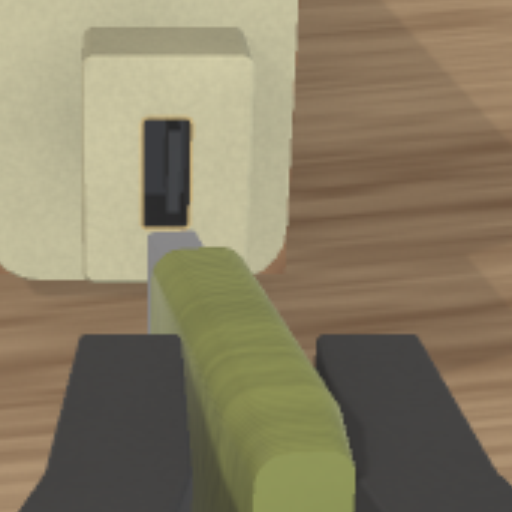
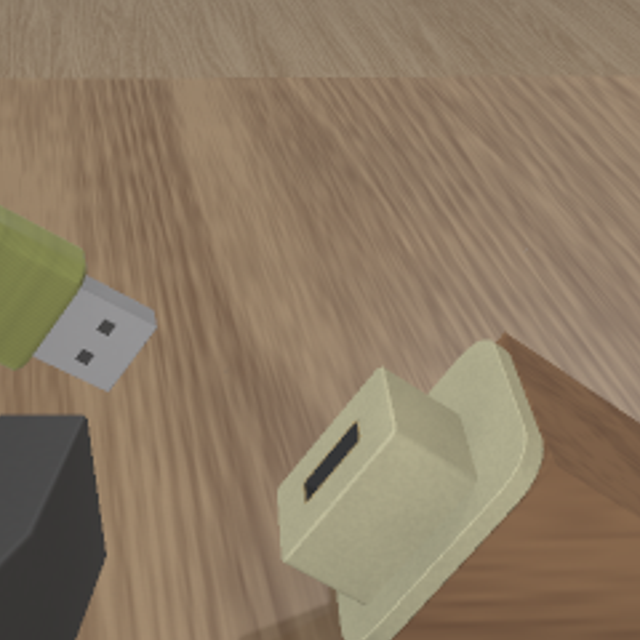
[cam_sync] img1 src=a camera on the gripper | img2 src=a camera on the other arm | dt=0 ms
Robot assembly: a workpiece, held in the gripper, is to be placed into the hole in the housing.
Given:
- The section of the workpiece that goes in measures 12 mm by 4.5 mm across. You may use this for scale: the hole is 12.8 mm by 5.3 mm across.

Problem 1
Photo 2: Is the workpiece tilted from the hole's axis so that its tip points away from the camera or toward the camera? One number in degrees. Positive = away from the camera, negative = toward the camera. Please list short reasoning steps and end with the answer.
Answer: If it were straight, the workpiece would be seen about 78° from end-on
It's seen about 70° from end-on
Its rear end leans 78 - 70 = 8° toward the camera, so its tip points away from the camera
Answer: 8

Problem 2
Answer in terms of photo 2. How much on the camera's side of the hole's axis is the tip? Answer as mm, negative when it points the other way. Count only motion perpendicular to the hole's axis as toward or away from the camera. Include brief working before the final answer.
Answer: Photo 2: tip at (131, 351), hole at (331, 461)
Photo 1: tip at (170, 291), hole at (166, 174)
Let g be the gap along the axis, d the offset away from photo 2's camera, and s the offset downward in photo 2
s ≈ 0.7 mm
In photo 2 it looks 30.4 mm out along the axis: 0.93 g + 0.37 d = 30.4
In photo 1 it looks -0.8 mm across the axis (right is positive): -0.95 d + 0.32 s = -0.8
Solving: g = 32.3 mm, d = 1.1 mm
Answer: -1.1

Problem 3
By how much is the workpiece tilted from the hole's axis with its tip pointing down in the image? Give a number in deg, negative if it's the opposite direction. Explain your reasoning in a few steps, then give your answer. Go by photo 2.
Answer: Tip at (131, 351)
10 mm back along its center line: (65, 318)
If it were straight, that would be at (65, 313)
The difference has a component of 4.6 px down in the image
At about 7.7 px/mm, that's 4.6 / 7.7 = 0.6 mm
Its rear end leans asin(0.6 / 10) = 3° that way, so its tip points up in the image
Answer: -3

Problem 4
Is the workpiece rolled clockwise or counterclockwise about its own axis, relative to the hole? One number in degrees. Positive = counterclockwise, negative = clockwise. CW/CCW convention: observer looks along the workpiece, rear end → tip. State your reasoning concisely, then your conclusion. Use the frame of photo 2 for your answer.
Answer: Across its tip, its midline runs from (107, 384) to (156, 318)
Matched to the hole, that would run from (107, 384) to (156, 318)
So it's rolled about 0°
Answer: 0
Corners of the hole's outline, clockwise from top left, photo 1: (143, 118), (190, 118), (188, 227), (142, 227)
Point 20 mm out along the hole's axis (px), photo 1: (172, 235)
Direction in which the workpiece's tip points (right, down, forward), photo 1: [-0.15, -0.42, 0.90]
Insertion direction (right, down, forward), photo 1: [0.00, -0.43, 0.90]
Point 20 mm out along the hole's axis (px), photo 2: (213, 393)
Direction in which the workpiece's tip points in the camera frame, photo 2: [0.75, 0.39, 0.54]
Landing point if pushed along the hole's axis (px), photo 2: (326, 464)
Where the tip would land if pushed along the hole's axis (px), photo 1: (160, 182)

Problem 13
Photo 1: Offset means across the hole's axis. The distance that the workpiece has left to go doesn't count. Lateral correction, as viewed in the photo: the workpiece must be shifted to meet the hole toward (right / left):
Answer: Right
